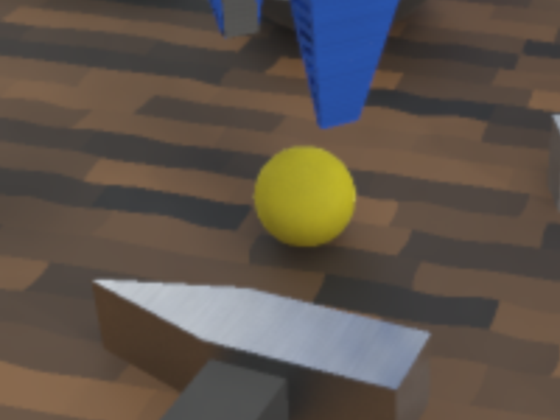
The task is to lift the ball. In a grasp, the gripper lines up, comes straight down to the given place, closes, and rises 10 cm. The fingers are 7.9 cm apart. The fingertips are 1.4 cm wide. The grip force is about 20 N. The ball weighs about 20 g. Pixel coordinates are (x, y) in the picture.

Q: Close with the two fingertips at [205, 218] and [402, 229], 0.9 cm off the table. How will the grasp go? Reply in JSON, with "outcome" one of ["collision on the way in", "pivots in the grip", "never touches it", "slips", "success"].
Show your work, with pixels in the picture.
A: Way in: clear.
The fingers overlap it by 3.1 cm from their tips.
Width at the pads: 3.9 cm
Once gripped, the pads press on it head-on.
Weight: about 20 g
Center of mass: [305, 196], 0.4 cm horizontally from the middle of where it's gripped
The pads can hold that.
Answer: {"outcome": "success"}
